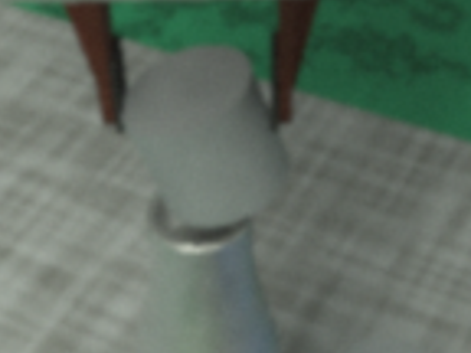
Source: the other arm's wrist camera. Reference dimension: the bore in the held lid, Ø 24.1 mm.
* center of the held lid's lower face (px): [226, 180]
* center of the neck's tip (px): [198, 210]
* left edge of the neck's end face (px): [147, 213]
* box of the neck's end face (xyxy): [147, 175, 250, 247]
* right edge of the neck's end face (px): [250, 207]
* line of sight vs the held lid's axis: 51°
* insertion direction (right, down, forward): [0.10, 0.75, 0.66]
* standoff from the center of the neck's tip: 5.4 mm
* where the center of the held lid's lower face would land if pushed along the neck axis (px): [227, 198]
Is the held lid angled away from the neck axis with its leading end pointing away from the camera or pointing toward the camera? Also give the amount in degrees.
2° toward
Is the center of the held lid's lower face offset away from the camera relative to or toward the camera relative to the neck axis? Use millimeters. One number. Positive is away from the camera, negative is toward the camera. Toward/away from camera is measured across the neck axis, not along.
3.1
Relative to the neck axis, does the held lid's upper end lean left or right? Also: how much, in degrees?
17° left
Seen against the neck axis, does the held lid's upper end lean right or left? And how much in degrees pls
17° left
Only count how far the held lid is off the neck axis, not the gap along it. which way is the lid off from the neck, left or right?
right
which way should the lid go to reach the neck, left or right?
left
